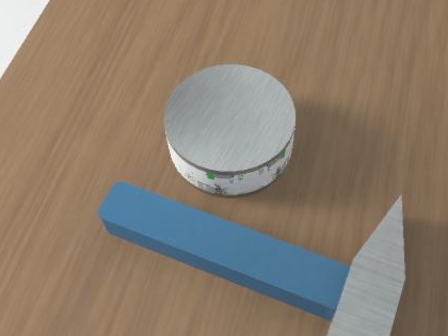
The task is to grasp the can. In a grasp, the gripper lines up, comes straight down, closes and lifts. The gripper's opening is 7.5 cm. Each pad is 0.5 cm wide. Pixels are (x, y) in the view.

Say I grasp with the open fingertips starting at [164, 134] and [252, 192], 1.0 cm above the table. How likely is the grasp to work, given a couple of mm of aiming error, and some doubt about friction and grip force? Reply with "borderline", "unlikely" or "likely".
borderline
